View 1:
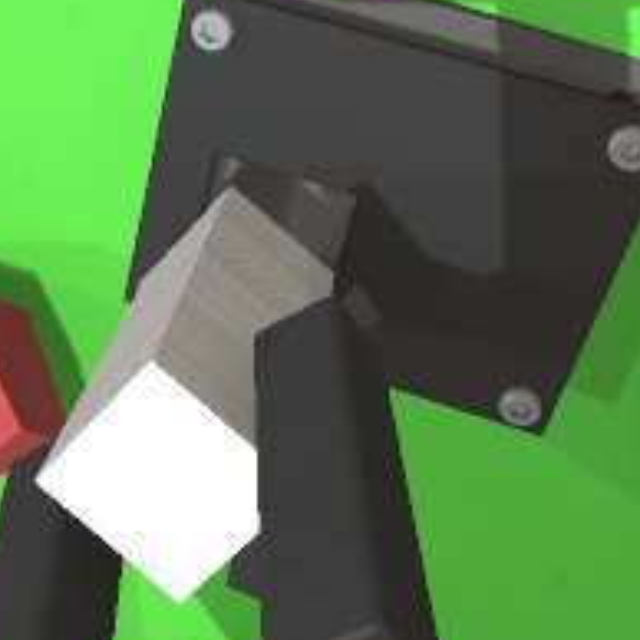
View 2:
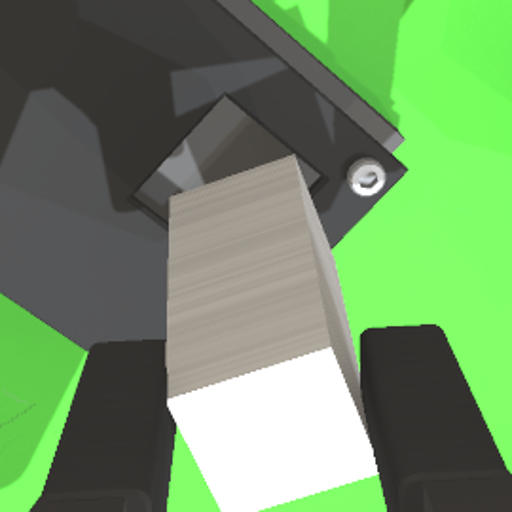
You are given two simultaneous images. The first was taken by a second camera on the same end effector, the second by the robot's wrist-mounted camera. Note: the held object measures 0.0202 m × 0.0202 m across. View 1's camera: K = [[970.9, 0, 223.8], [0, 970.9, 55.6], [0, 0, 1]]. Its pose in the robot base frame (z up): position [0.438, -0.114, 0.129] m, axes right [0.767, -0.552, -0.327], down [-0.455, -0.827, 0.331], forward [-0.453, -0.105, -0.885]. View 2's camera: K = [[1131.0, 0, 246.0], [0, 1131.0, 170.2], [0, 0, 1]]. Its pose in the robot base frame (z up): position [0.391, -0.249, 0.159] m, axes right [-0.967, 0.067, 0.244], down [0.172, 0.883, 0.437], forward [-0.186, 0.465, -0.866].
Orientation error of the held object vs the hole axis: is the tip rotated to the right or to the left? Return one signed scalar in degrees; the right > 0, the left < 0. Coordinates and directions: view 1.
-1
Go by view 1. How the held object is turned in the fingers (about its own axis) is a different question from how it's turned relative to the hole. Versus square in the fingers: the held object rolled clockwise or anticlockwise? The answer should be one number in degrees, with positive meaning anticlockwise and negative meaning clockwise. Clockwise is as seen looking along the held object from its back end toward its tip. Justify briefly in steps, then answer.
Across its tip, its midline runs from (188, 230) to (289, 317)
Square in the fingers, that would run from (202, 219) to (275, 328)
So it's rolled about 17° anticlockwise
Final answer: 17
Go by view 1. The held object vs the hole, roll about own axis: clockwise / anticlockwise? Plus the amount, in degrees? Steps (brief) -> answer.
Across its tip, its midline runs from (188, 230) to (289, 317)
Matched to the hole, that would run from (175, 255) to (304, 293)
So it's rolled about 26° clockwise
Final answer: clockwise, 26 degrees
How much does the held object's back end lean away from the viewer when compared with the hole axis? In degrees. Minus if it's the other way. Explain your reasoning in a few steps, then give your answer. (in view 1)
Tip at (239, 274)
30 mm back along its center line: (200, 385)
If it were straight, that would be at (186, 412)
The difference has a component of 28.1 px toward the viewer
At about 6.28 px/mm, that's 28.1 / 6.28 = 4.5 mm
Its back end leans asin(4.5 / 30) = 9° that way, so its tip points away from the viewer
Final answer: -9
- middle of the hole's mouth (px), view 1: (270, 236)
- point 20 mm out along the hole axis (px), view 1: (244, 311)
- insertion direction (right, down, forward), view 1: [0.23, -0.36, 0.90]
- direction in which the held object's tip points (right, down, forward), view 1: [0.17, -0.23, 0.96]
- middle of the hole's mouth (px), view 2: (229, 189)
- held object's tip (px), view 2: (253, 229)
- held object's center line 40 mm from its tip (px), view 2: (271, 391)
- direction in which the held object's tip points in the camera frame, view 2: [-0.05, -0.46, 0.88]
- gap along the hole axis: 12.0 mm
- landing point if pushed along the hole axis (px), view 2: (241, 198)
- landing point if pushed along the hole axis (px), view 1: (255, 232)
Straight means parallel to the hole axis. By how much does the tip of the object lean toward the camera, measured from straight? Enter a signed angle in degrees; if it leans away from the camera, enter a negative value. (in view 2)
2°
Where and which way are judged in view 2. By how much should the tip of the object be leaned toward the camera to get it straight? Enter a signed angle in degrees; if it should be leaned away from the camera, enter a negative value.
-2°
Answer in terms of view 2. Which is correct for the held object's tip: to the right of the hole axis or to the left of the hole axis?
right
